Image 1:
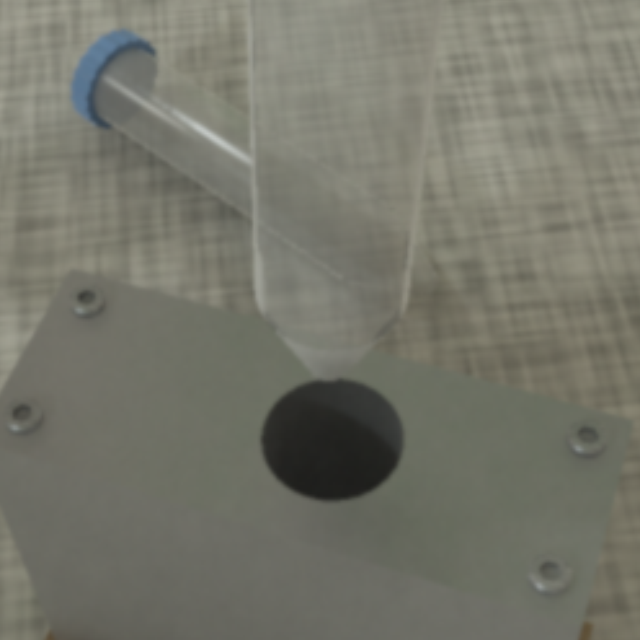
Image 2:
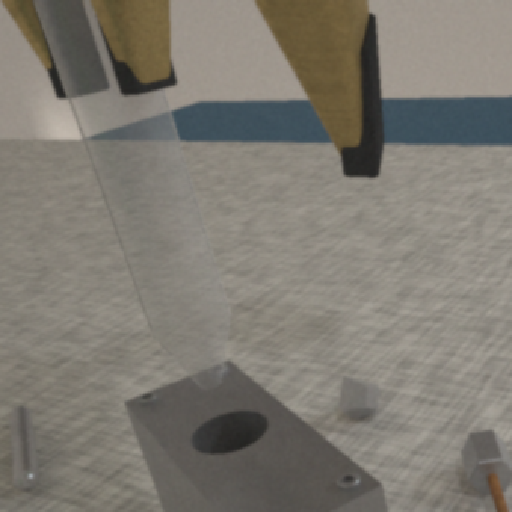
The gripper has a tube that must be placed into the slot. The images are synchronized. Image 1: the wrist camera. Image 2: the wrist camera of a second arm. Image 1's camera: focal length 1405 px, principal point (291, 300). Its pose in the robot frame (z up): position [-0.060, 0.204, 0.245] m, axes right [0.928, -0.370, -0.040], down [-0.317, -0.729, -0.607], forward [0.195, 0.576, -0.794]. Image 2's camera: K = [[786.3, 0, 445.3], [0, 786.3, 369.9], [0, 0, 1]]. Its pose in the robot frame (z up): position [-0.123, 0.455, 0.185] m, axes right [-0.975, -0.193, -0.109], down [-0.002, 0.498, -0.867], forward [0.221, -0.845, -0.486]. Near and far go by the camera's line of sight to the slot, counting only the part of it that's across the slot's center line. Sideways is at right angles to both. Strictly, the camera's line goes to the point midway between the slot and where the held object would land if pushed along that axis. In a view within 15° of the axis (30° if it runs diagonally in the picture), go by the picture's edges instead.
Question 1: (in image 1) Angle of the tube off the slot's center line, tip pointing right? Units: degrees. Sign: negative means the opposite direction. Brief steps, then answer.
Tip at (328, 366)
50 mm back along its center line: (340, 90)
If it were straight, that would be at (318, 89)
The difference has a component of 21.8 px right
At about 9.7 px/mm, that's 21.8 / 9.7 = 2.2 mm
Its back end leans asin(2.2 / 50) = 3° that way, so its tip points left
Answer: -3
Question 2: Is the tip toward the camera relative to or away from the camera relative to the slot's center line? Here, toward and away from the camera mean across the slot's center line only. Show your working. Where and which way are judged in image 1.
Image 1: tip at (328, 366), slot at (332, 437)
Image 2: tip at (211, 385), slot at (230, 431)
Let g be the gap along the axis, d the offset away from image 1's camera, and s the offset to the right in image 1
s ≈ -0.3 mm
In image 1 it looks 9.3 mm out along the axis: 0.53 g + 0.85 d = 9.3
In image 2 it looks 12.5 mm out along the axis: 0.86 g - 0.3 d + 0.41 s = 12.5
Solving: g = 15.2 mm, d = 1.5 mm
Answer: away
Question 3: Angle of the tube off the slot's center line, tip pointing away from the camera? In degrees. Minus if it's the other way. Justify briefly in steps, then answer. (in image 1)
If it were straight, the tube would be seen about 35° from end-on
It's seen about 35° from end-on
Its back end leans 35 - 35 = 0°
Answer: 0
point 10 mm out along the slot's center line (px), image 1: (331, 398)
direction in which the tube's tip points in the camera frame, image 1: [0.00, 0.60, 0.80]
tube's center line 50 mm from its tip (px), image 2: (147, 187)
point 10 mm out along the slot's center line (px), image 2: (220, 399)
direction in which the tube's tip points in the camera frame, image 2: [0.14, 0.88, 0.46]
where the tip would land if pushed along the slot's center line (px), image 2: (226, 435)
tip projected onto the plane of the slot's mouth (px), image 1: (330, 428)
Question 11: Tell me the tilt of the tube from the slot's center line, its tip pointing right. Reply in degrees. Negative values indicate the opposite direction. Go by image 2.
+1
